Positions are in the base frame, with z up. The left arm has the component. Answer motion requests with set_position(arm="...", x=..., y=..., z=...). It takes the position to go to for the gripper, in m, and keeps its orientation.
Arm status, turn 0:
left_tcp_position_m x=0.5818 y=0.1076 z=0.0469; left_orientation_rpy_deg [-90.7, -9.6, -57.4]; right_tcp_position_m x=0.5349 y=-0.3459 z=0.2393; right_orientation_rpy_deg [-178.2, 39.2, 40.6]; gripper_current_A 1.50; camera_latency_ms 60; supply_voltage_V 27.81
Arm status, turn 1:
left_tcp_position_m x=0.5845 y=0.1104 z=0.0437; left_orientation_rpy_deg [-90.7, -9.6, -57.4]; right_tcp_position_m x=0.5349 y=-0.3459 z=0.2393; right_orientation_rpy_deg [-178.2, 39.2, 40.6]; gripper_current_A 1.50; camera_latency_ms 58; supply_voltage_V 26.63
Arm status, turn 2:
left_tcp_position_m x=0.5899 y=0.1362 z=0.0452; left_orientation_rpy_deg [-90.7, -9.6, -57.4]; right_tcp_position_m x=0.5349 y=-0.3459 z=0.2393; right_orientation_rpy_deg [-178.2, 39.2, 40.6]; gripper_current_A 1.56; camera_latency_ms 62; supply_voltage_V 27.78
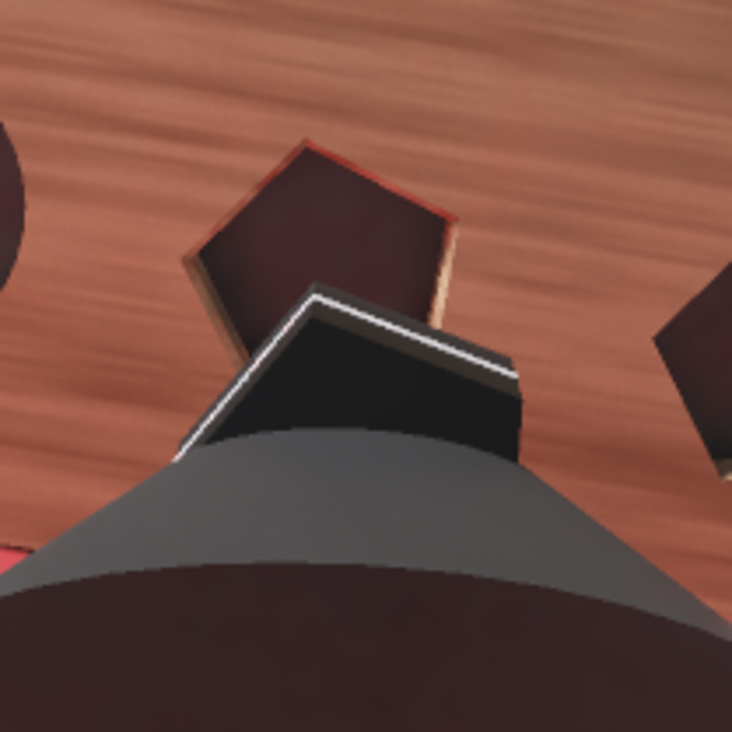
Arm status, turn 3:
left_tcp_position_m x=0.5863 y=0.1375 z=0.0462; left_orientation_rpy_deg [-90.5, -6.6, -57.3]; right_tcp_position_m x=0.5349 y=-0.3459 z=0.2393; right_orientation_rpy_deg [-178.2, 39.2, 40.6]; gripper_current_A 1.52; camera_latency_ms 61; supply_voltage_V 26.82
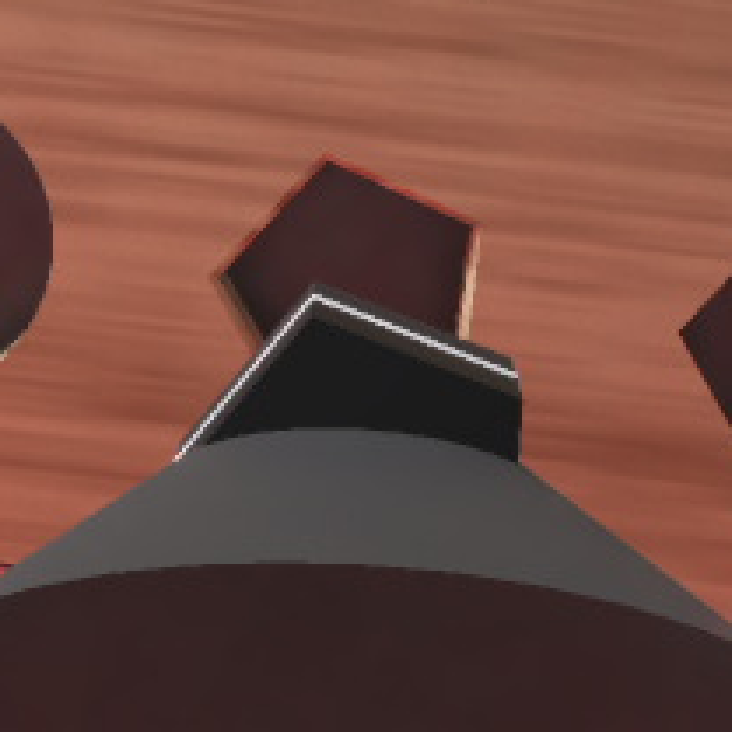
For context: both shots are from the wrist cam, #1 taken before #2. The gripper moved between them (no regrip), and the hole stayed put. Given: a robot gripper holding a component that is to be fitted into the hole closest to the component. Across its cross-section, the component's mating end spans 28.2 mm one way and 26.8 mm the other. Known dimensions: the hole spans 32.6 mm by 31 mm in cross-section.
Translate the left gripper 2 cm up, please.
set_position(arm="left", x=0.5863, y=0.1375, z=0.0662)
